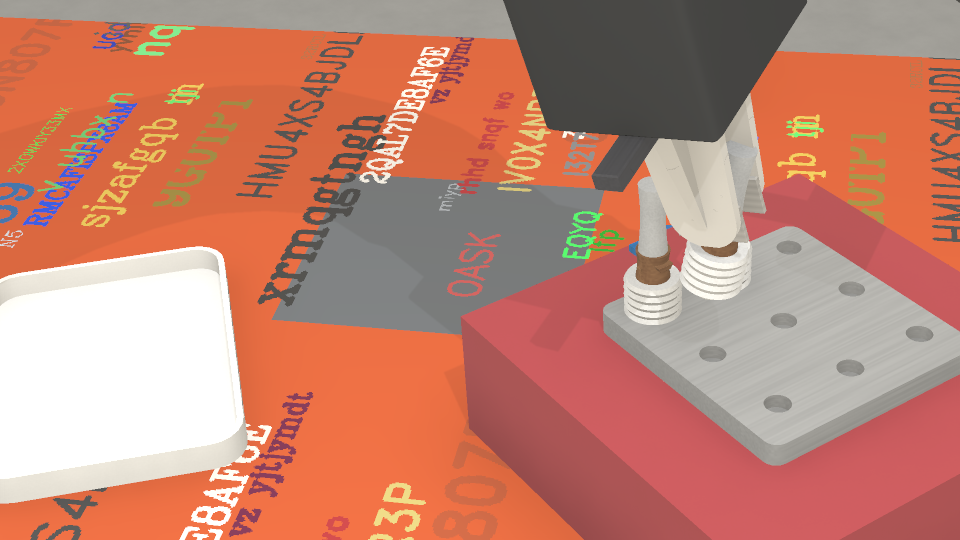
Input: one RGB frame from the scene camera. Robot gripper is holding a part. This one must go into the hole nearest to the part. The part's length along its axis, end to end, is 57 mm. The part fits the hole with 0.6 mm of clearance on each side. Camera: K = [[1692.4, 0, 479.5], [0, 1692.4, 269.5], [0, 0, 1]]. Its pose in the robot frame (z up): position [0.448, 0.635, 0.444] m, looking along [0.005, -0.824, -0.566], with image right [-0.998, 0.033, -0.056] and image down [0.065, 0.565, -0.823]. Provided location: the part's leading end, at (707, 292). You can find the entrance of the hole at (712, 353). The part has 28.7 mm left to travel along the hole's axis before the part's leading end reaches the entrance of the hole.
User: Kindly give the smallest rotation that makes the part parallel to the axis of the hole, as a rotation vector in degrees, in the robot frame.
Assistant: [3, 9, 0]
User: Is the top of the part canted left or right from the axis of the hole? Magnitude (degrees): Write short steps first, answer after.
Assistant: Tip at (707, 292)
50 mm back along its center line: (737, 166)
If it were straight, that would be at (711, 162)
The difference has a component of 26.0 px right
At about 3.24 px/mm, that's 26.0 / 3.24 = 8.0 mm
Its top leans asin(8.0 / 50) = 9° that way, so its tip points left
=> Right, 9°
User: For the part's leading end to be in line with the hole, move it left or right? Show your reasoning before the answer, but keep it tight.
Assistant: Tip at (707, 292), hole at (712, 353)
Gap along the axis ≈ 28.7 mm
Pushed straight in, it lands at (706, 361)
Its miss has a component of 6.4 px left
Scale that way ≈ 2.98 px/mm
Offset = 6.4 / 2.98 = 2.1 mm
=> Right
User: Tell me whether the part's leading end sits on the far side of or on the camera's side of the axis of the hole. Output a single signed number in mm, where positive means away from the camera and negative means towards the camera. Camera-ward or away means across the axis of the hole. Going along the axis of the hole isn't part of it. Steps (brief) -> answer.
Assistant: Tip at (707, 292), hole at (712, 353)
Gap along the axis ≈ 28.7 mm
Pushed straight in, it lands at (706, 361)
Its miss has a component of 8.2 px towards the camera
Scale that way ≈ 1.8 px/mm
Offset = 8.2 / 1.8 = 4.6 mm
=> -4.6
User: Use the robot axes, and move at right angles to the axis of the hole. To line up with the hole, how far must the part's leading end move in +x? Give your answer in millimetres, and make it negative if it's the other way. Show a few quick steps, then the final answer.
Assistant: Move right ≈ 2.1 mm, along [-0.99, 0.16, 0.00]
Move away from the camera ≈ 4.5 mm, along [-0.16, -0.99, 0.00]
x: 2.1 × -0.99 + 4.5 × -0.16 = -2.8 mm
=> -2.8
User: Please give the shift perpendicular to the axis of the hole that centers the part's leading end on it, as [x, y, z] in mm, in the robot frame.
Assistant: [-2.8, -4.1, 0.0]
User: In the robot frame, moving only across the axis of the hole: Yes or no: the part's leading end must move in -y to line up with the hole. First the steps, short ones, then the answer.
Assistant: Move right ≈ 2.1 mm, along [-0.99, 0.16, 0.00]
Move away from the camera ≈ 4.5 mm, along [-0.16, -0.99, 0.00]
y: 2.1 × 0.16 + 4.5 × -0.99 = -4.1 mm
=> Yes
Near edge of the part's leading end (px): (707, 299)
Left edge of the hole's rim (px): (699, 353)
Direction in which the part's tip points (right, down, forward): [-0.10, 0.79, 0.60]
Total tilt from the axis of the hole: 9°
